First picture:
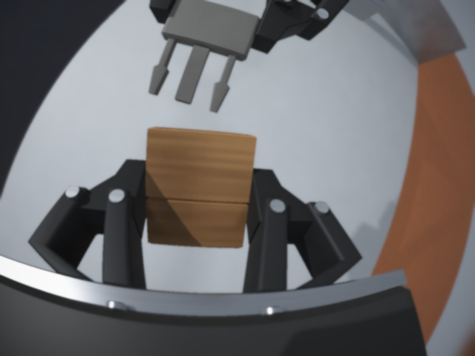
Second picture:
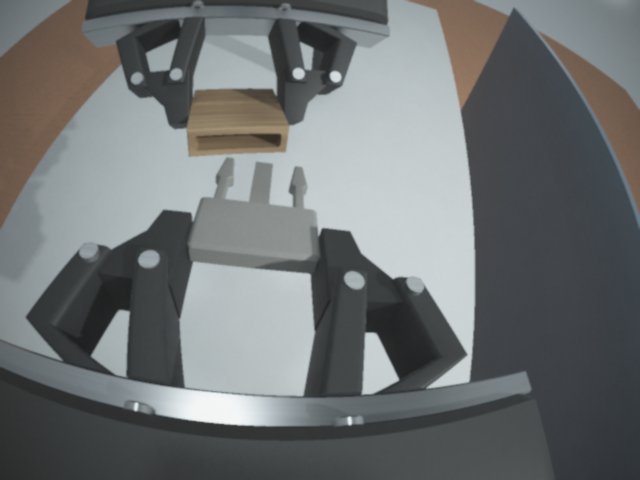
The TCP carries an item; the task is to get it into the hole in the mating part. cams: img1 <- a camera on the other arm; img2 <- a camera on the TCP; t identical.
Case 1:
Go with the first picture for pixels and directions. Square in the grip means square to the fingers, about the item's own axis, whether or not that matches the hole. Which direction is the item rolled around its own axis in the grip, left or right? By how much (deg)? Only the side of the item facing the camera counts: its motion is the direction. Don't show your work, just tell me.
0°

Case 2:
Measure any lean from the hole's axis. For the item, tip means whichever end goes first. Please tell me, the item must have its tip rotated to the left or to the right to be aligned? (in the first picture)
To the right.

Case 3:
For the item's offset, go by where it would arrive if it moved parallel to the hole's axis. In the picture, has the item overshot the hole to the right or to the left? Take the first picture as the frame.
It has overshot to the left.

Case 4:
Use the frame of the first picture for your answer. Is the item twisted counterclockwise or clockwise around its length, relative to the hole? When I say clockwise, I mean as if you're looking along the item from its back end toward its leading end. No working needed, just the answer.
clockwise

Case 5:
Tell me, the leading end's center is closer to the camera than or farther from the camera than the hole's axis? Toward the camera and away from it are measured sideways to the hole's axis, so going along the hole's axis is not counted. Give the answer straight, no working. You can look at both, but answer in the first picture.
farther
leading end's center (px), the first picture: [182, 102]
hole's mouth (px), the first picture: [202, 130]
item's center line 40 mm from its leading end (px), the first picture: [219, 8]
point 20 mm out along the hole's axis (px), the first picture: [208, 72]
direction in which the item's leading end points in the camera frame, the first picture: [-0.32, 0.93, 0.18]
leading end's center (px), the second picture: [263, 166]
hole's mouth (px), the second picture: [238, 141]
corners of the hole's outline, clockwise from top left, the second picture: [194, 136], [282, 133], [280, 147], [195, 151]
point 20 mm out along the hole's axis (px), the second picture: [242, 174]
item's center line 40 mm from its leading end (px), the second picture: [252, 260]
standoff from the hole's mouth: 9.4 mm
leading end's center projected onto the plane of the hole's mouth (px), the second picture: [260, 152]
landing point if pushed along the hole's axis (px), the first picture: [180, 128]
